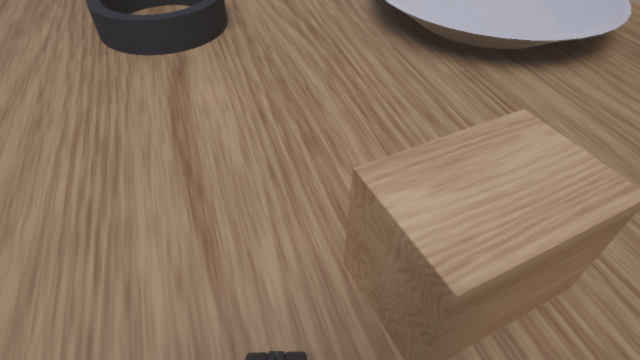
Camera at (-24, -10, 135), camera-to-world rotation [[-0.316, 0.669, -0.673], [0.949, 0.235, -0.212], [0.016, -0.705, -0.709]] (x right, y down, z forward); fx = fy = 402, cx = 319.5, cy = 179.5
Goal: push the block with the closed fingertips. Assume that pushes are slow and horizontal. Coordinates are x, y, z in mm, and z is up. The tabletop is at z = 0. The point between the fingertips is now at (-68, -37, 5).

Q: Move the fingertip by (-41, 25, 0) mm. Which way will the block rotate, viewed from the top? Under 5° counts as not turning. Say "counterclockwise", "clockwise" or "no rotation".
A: clockwise

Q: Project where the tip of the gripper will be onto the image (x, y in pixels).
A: (382, 273)

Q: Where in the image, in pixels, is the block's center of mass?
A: (473, 235)

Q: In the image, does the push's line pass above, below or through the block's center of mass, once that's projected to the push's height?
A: Above it

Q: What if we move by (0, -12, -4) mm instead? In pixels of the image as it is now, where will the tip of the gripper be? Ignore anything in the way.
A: (242, 351)

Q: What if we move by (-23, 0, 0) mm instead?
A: (301, 297)
